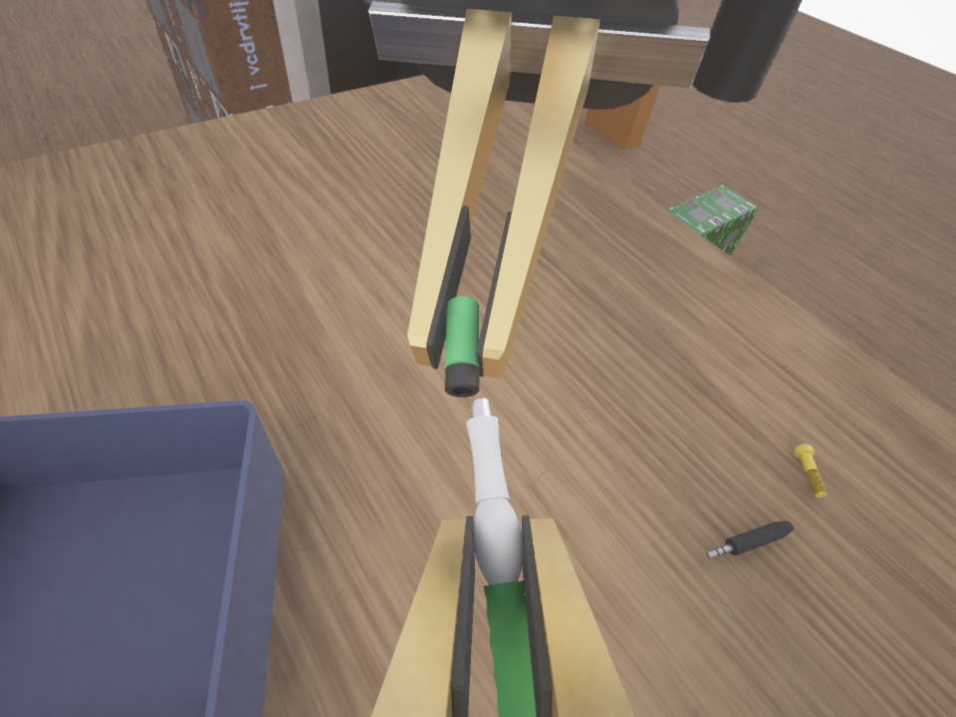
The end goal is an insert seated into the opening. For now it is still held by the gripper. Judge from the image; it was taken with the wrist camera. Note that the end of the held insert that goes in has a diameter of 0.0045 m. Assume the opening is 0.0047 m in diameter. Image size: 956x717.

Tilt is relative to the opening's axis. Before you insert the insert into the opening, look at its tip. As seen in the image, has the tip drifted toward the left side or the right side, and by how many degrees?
The left side, 7 degrees

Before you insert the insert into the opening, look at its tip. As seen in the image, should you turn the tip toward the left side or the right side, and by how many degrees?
The right side, 7 degrees

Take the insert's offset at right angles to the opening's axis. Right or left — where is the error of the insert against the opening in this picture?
Right

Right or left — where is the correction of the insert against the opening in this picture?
Left

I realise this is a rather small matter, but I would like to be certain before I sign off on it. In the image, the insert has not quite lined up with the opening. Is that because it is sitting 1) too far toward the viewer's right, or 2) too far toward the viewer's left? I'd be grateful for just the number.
1
